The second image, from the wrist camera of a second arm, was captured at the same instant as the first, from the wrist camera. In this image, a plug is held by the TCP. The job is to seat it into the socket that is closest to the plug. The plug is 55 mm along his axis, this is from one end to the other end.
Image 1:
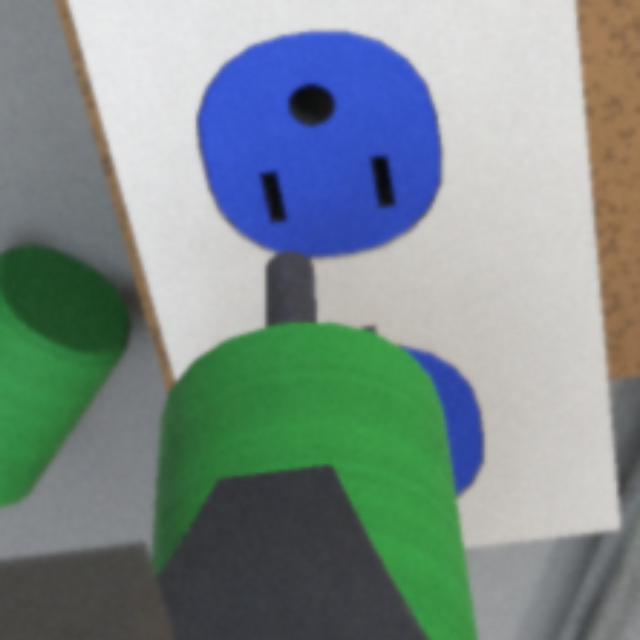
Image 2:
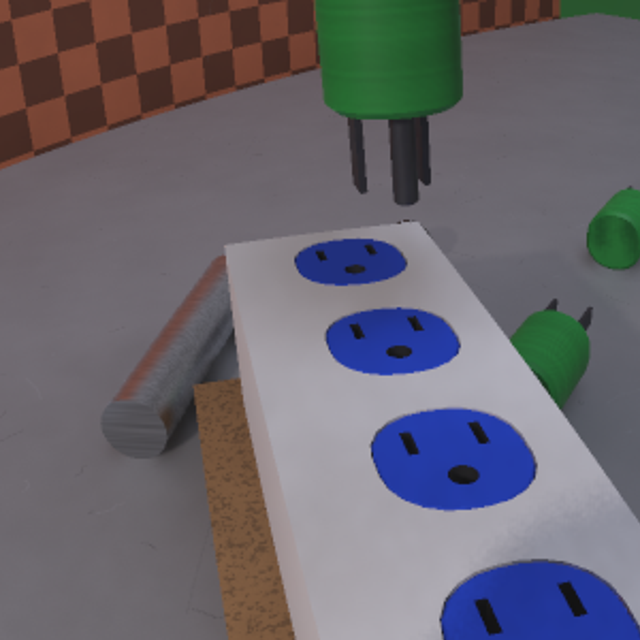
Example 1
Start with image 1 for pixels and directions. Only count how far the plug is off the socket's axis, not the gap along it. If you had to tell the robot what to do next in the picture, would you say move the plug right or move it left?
I'd say move it right.
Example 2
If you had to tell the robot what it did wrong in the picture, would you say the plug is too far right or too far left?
I'd say it's too far left.
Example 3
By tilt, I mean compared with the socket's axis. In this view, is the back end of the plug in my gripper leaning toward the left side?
No
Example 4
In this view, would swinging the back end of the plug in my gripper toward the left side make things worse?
No
